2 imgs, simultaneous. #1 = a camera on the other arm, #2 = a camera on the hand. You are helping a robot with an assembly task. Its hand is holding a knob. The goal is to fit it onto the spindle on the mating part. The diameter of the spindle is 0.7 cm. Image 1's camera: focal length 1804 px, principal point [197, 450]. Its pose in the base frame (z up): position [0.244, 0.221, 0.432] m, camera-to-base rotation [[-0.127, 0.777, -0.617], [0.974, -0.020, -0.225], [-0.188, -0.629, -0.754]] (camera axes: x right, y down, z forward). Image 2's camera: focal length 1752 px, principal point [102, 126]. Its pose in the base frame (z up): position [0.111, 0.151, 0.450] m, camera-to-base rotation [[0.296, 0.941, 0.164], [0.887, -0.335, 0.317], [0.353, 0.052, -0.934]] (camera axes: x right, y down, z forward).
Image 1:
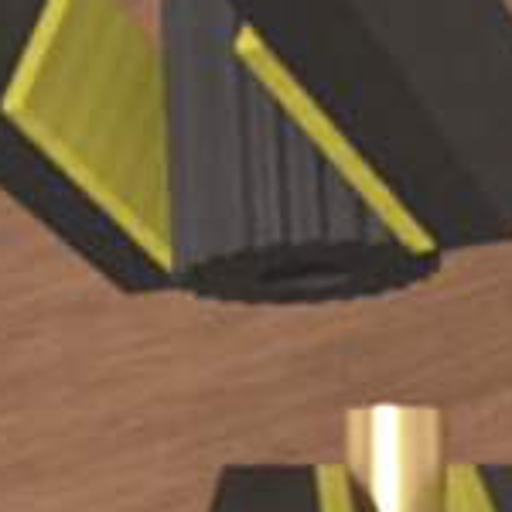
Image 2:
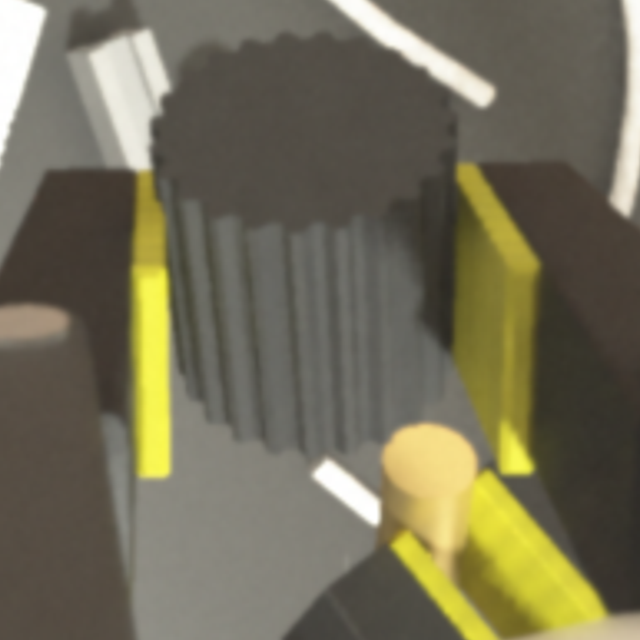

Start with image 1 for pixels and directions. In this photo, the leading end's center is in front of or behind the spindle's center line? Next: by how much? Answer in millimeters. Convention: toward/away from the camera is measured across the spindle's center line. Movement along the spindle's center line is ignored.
behind, 6.5 mm
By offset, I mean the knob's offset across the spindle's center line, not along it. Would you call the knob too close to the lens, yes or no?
No
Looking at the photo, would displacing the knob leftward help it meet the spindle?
No
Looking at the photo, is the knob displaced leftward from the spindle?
Yes
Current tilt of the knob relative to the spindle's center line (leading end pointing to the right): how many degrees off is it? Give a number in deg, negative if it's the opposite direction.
3
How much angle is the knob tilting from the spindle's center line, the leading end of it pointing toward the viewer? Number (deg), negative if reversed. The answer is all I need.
3
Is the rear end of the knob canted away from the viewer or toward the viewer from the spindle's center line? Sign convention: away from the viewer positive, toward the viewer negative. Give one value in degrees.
3
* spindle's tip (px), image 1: [393, 412]
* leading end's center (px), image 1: [306, 275]
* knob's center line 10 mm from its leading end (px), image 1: [299, 144]
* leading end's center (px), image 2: [314, 350]
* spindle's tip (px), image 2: [429, 461]
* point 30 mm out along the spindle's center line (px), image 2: [463, 168]
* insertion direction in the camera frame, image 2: [0.05, 0.75, 0.66]
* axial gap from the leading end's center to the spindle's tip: 11.0 mm
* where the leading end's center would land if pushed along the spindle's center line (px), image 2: [310, 446]
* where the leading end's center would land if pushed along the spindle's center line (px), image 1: [307, 423]
